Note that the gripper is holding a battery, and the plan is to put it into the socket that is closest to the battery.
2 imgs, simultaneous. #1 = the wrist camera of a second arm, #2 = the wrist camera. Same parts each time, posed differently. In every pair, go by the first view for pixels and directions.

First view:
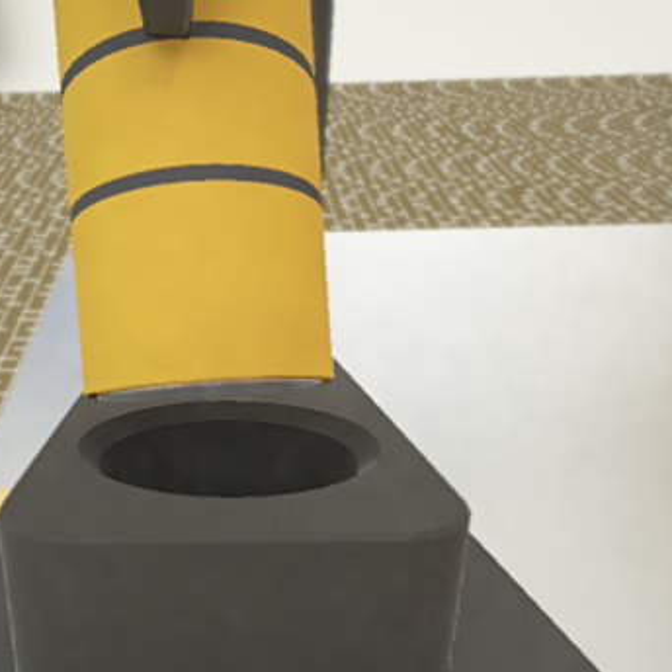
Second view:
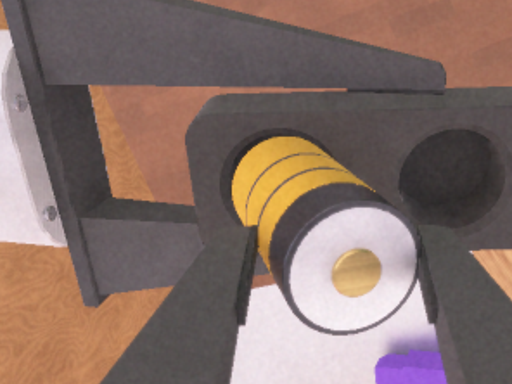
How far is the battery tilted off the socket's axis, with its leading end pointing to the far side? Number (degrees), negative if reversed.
-18

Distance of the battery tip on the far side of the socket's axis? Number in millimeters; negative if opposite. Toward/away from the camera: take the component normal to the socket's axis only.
+1.0

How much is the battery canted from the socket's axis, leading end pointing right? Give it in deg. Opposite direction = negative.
+4
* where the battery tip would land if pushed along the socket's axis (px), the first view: (209, 436)

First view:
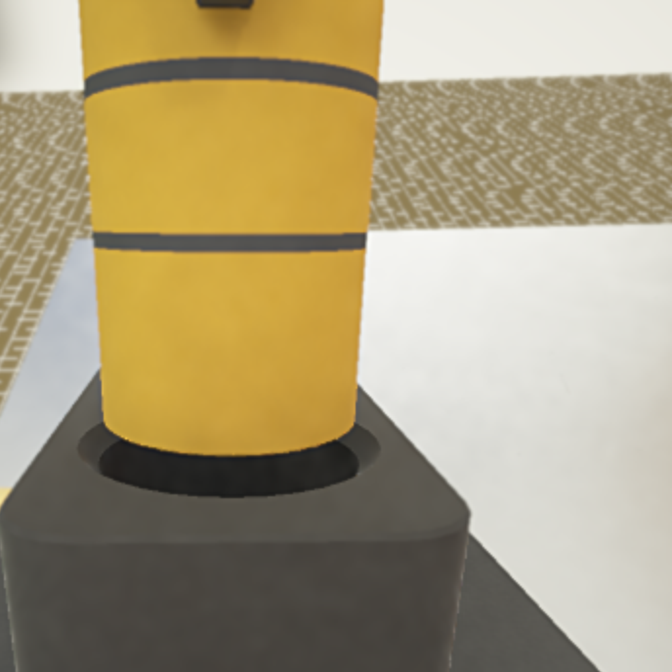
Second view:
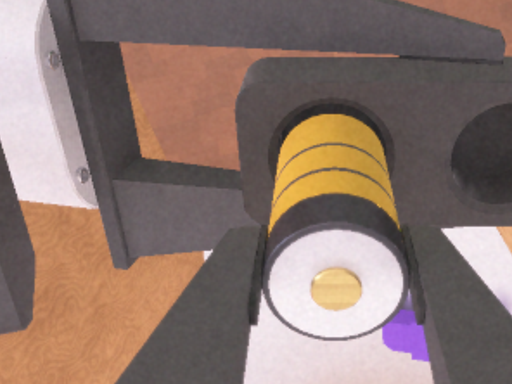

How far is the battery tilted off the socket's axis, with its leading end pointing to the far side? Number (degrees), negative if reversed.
0

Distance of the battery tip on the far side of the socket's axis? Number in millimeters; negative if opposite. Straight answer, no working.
0.0

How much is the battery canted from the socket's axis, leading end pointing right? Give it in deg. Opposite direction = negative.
0
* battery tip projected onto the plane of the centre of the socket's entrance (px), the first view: (228, 439)
